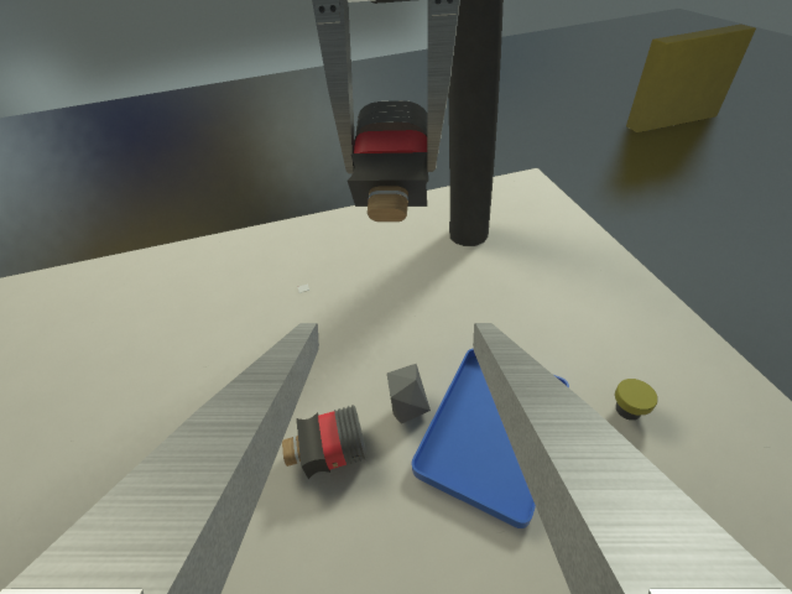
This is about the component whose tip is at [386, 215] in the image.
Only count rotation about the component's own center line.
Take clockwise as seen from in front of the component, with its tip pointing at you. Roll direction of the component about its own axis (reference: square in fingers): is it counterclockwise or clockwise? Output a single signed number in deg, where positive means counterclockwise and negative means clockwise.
-1

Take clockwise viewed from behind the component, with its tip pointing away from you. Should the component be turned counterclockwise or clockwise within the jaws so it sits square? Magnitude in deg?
clockwise, 1 deg
